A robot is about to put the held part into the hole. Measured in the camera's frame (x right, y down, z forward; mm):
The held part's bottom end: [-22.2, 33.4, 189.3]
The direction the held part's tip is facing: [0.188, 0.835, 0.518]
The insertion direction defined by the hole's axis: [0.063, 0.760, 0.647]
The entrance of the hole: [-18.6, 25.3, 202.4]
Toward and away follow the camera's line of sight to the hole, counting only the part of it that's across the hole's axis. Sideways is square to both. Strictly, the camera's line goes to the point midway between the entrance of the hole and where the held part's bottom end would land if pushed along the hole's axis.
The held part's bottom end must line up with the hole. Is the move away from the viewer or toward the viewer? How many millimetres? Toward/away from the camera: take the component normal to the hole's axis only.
away, 14.1 mm

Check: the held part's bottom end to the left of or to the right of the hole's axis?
left

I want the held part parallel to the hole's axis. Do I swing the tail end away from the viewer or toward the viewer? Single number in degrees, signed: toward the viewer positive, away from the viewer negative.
10

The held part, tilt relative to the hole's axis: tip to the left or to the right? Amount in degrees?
right, 5 deg
